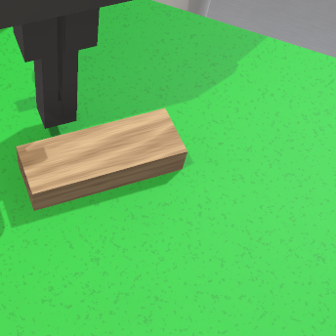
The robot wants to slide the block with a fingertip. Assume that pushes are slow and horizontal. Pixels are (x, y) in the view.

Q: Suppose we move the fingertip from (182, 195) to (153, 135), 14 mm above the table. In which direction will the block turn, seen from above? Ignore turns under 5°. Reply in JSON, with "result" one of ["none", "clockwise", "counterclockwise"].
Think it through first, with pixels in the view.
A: In the view, it goes mostly up.
The center of mass is at (101, 158).
The push's line passes right of the center of mass.
Pushing up, right of the center of mass, turns it counterclockwise.
Answer: {"result": "counterclockwise"}
